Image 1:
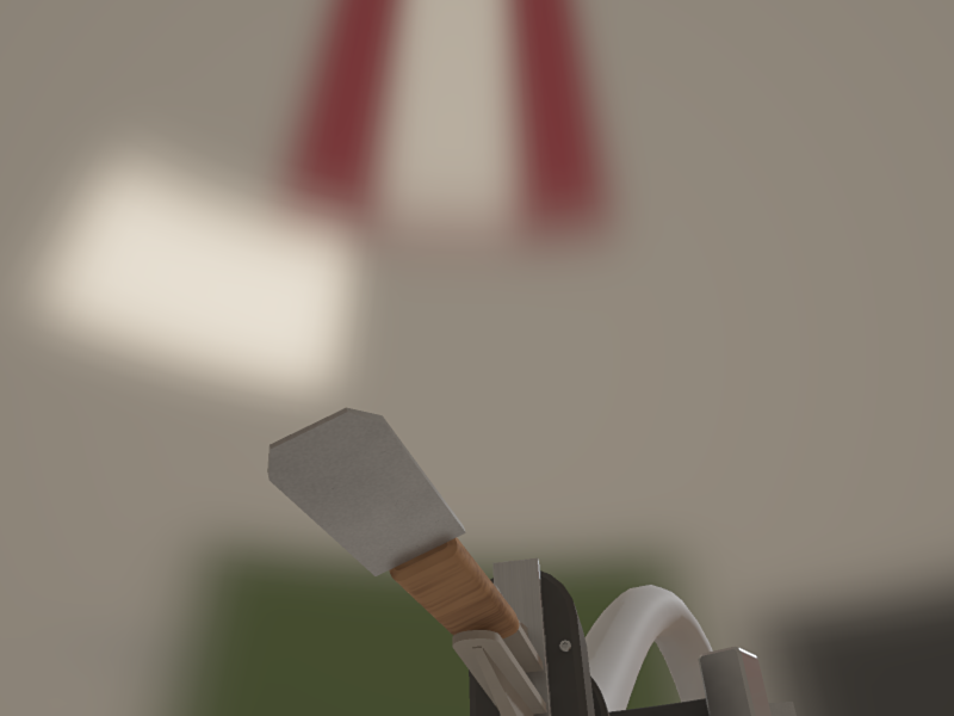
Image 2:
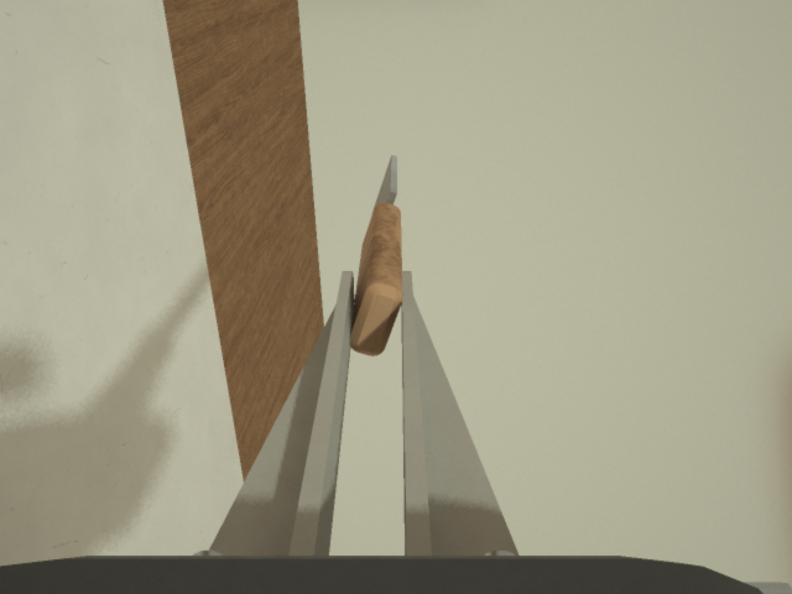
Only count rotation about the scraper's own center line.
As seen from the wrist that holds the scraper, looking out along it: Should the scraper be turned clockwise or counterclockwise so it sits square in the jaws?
counterclockwise

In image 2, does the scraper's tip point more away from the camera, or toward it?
away

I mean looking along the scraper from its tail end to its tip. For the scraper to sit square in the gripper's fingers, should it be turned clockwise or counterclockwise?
counterclockwise

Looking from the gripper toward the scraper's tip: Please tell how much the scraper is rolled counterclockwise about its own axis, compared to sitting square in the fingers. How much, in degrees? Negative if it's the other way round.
-19

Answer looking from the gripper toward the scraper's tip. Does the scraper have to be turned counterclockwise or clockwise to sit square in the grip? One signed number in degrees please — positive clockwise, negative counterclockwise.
-19
